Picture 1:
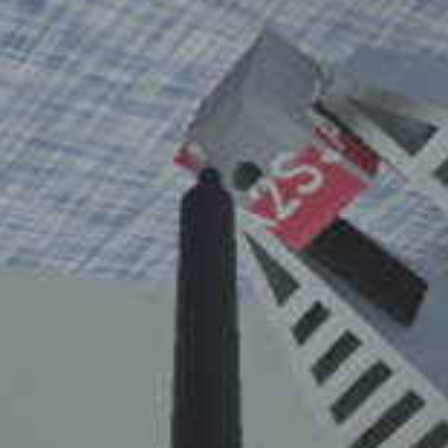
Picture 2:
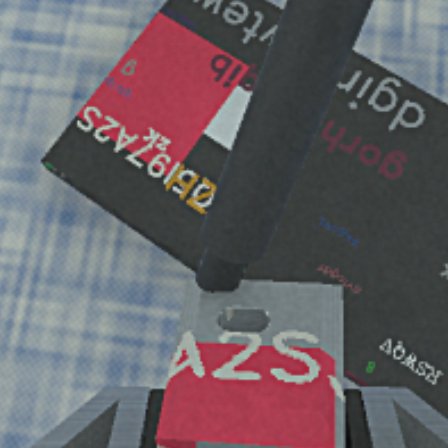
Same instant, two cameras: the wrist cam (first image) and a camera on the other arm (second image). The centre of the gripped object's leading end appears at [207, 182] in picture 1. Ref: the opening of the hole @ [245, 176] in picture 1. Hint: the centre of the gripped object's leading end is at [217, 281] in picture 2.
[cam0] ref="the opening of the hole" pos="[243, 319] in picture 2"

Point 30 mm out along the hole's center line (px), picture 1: [176, 353]
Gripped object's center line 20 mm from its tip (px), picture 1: [207, 266]
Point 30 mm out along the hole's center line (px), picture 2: [232, 45]
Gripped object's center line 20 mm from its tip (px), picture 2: [276, 134]
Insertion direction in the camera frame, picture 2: [0.05, 0.89, 0.45]
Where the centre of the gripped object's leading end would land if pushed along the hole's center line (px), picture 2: [217, 293]
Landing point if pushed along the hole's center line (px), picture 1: [210, 174]
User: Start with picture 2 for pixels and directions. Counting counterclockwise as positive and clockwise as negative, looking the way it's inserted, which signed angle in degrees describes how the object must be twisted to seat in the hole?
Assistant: -20°
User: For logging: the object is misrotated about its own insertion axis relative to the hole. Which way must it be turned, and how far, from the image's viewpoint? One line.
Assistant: clockwise 20 degrees
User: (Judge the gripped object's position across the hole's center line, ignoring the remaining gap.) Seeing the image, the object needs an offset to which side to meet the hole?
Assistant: The right
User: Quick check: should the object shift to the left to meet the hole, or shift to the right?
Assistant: It should shift to the right.
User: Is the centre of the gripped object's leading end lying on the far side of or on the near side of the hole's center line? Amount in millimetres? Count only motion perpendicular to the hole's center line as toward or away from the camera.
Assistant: Far side, 4 mm
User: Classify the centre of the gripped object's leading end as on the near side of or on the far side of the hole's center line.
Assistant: Far side
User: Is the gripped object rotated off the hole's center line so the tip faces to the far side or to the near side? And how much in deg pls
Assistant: Far side, 8°
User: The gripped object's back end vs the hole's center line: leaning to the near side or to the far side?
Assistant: Near side
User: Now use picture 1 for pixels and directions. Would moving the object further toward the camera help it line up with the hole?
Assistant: Yes
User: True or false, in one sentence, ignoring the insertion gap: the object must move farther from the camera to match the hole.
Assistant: False, it must not move farther from the camera.
